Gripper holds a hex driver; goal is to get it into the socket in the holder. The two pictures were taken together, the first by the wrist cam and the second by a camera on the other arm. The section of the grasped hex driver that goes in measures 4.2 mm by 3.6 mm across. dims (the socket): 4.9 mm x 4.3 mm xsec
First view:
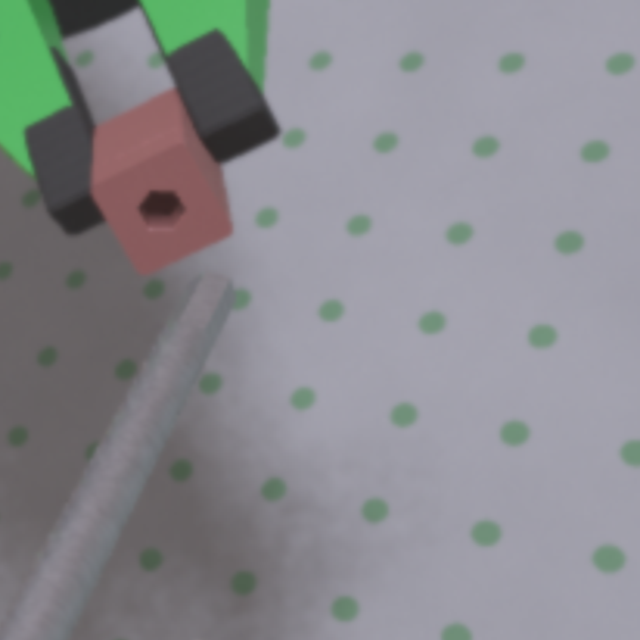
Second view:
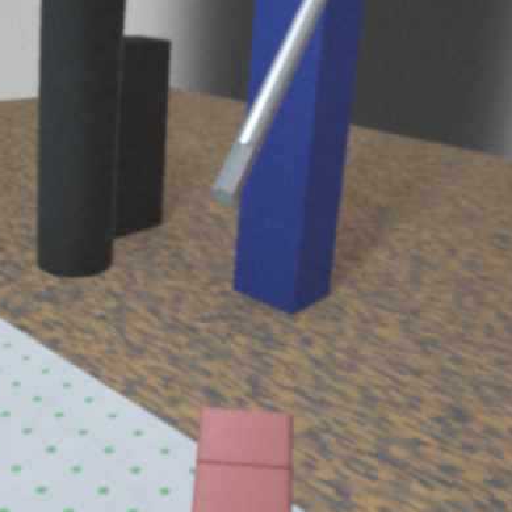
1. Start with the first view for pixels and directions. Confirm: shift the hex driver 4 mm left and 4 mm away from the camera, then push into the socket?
Not yet. Swing the hex driver's tail end 16° right and 5° toward the camera, pivoting on its tip. Roll it 14° counterclockwise, as seen from its tail end. Then make that move, and push it straight in.
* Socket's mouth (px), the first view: (161, 210)
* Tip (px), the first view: (213, 289)
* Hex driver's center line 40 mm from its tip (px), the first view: (78, 547)
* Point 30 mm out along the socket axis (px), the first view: (168, 314)
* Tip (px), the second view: (223, 198)
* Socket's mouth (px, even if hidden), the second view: (245, 427)
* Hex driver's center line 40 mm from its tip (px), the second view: (299, 34)
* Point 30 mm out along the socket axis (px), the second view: (254, 228)
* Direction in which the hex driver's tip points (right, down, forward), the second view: [-0.36, 0.74, -0.57]
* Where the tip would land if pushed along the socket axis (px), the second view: (204, 419)
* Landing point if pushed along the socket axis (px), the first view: (197, 174)
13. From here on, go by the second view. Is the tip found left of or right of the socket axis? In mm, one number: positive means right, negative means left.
-5
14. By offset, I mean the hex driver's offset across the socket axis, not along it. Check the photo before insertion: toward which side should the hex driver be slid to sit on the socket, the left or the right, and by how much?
The right, 5 mm
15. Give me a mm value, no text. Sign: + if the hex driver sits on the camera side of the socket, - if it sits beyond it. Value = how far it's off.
2
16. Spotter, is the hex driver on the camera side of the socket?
Yes
